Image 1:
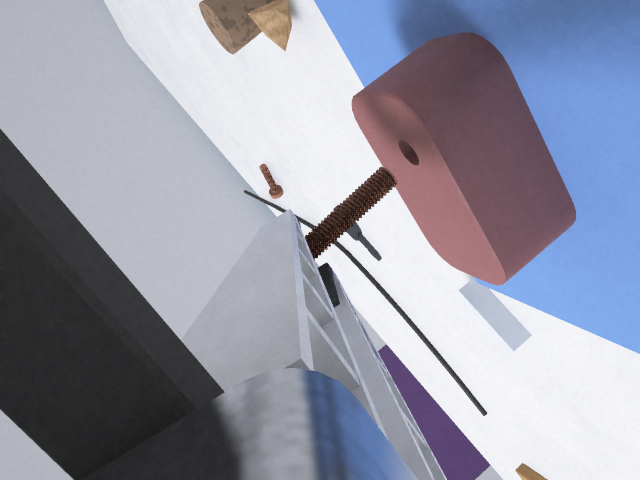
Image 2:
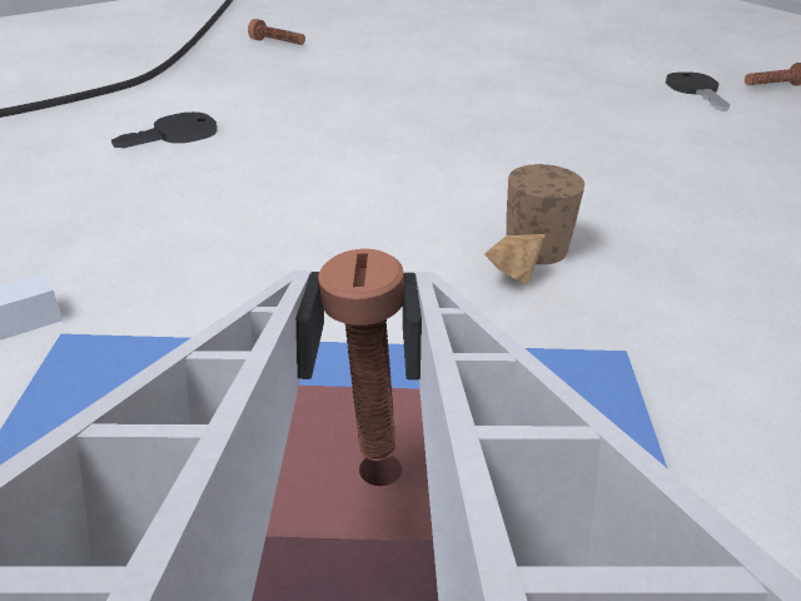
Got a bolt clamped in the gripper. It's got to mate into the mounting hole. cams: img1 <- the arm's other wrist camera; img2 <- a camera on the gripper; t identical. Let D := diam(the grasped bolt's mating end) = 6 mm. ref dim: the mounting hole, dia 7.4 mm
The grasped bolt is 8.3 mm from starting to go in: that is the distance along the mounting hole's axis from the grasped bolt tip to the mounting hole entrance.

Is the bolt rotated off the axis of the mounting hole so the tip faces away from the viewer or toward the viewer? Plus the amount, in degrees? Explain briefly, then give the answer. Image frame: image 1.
If it were straight, the bolt would be seen about 71° from end-on
It's seen about 71° from end-on
Its back end leans 71 - 71 = 0°
Answer: 0°
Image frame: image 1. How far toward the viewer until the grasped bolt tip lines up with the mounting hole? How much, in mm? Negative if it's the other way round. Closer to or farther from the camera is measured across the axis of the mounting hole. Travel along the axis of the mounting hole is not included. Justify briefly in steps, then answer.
Image 1: tip at [389, 175], mounting hole at [408, 153]
Image 2: tip at [377, 447], mounting hole at [380, 469]
Let g be the gap along the axis, d the offset away from image 1's camera, and s the offset downward in image 1
s ≈ 1.4 mm
In image 1 it looks 6.8 mm out along the axis: 0.93 g + 0.36 d = 6.8
In image 2 it looks 3.4 mm out along the axis: 0.67 g + 0.7 d - 0.24 s = 3.4
Solving: g = 8.3 mm, d = -2.6 mm
Answer: -2.6
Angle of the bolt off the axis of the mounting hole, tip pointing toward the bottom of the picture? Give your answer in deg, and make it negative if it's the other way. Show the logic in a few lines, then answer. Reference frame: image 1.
Tip at [389, 175]
20 mm back along its center line: [327, 232]
If it were straight, that would be at [323, 227]
The difference has a component of 6.5 px toward the bottom of the picture
At about 4.35 px/mm, that's 6.5 / 4.35 = 1.5 mm
Its back end leans asin(1.5 / 20) = 4° that way, so its tip points toward the top of the picture
Answer: -4
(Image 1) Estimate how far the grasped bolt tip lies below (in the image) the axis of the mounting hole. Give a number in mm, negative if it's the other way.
+1.4
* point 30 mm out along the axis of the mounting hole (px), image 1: [312, 228]
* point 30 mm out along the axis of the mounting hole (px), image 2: [381, 329]
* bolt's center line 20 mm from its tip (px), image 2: [368, 353]
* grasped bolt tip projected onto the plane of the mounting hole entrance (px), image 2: [377, 482]
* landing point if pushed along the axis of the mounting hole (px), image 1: [415, 155]
